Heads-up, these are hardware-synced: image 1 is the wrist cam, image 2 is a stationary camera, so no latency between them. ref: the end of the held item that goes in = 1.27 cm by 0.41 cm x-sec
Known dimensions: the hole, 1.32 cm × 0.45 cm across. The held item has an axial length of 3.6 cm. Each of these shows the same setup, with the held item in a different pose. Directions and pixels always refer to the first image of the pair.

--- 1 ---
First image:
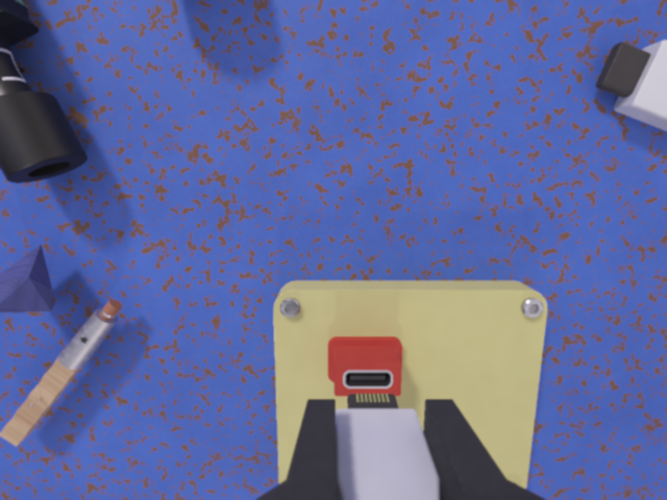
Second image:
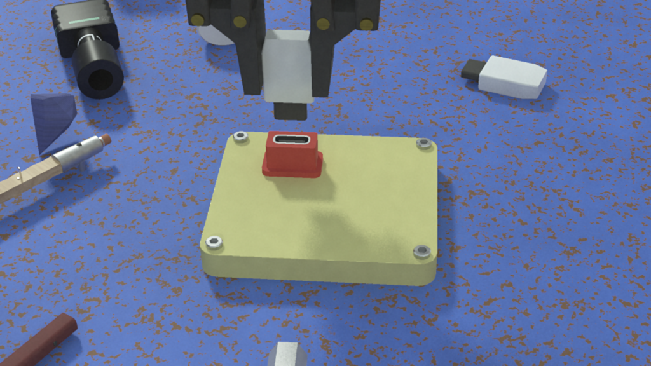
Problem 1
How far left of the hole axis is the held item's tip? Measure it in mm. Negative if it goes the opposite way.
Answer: 0
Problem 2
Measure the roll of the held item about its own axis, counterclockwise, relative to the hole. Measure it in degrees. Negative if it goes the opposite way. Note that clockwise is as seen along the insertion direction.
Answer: 0.0
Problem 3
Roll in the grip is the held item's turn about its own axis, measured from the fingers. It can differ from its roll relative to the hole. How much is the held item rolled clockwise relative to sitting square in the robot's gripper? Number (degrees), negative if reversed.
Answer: 0.0
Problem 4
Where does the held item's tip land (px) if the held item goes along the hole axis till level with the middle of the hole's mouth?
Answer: (367, 379)

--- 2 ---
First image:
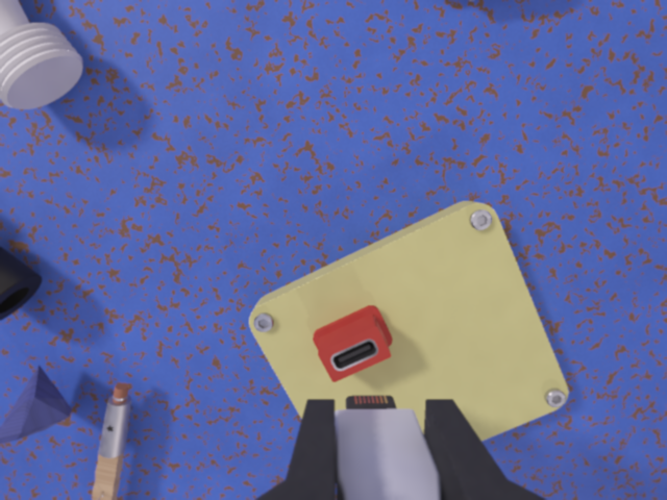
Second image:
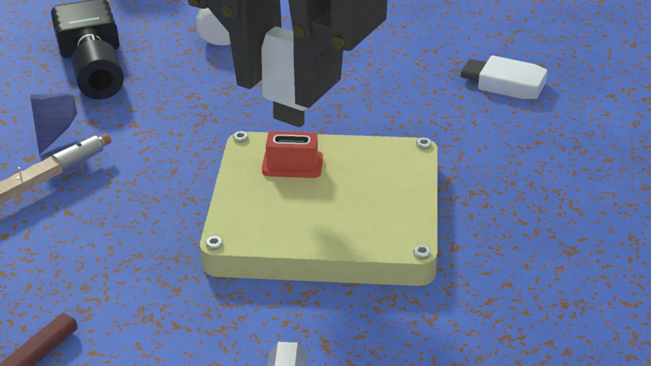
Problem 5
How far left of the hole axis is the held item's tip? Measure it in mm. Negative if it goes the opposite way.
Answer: -2
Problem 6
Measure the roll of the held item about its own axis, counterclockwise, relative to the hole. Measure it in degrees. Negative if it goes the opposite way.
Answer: -26.3
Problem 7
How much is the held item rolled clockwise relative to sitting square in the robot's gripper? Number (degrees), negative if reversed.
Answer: 0.0
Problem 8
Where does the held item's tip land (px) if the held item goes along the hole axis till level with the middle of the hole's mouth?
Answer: (365, 374)

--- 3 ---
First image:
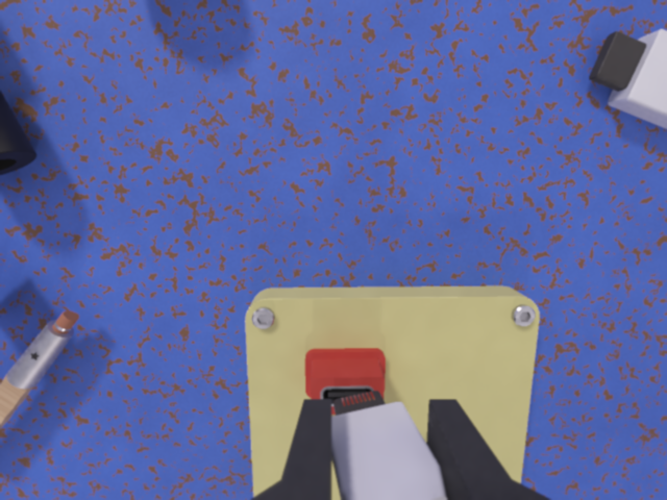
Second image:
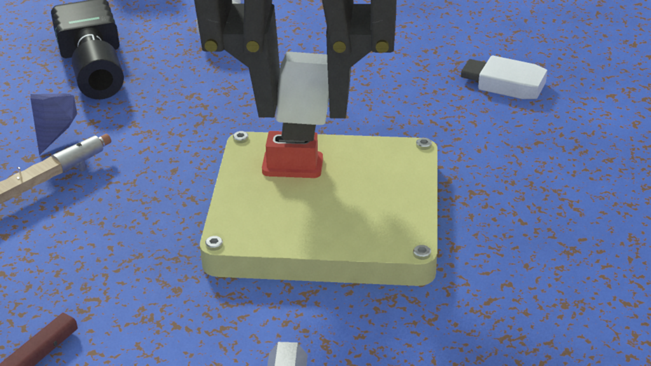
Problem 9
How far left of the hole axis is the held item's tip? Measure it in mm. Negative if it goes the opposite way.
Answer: -2
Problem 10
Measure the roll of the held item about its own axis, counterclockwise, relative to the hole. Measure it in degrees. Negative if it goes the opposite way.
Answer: 7.8
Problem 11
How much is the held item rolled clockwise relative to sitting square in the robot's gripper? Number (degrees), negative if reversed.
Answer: -7.8
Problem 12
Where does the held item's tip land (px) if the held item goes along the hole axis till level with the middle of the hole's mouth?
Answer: (356, 398)

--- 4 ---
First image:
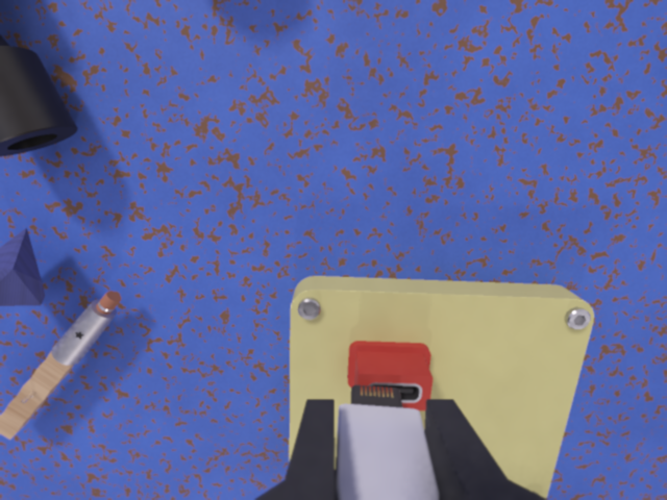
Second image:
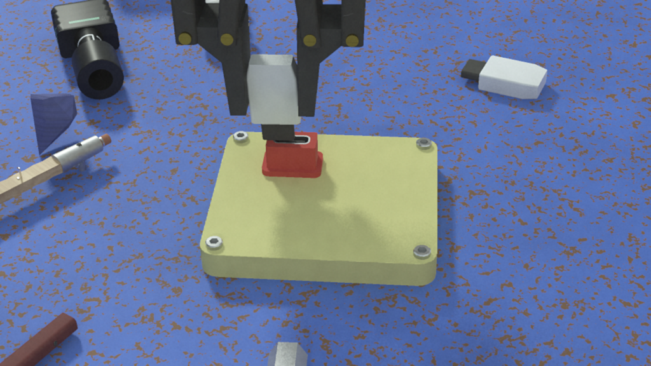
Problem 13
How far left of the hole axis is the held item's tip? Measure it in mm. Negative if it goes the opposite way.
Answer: 5
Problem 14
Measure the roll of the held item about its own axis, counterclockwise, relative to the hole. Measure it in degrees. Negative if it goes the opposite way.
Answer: -1.1
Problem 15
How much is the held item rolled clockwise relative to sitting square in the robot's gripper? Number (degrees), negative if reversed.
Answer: 3.2
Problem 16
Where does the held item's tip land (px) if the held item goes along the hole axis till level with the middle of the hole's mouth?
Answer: (375, 391)
